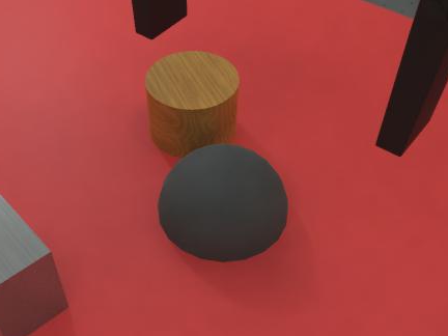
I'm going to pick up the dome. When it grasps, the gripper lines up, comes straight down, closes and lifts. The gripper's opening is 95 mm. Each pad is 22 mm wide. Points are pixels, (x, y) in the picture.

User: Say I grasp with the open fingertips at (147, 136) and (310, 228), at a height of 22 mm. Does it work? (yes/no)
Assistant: no
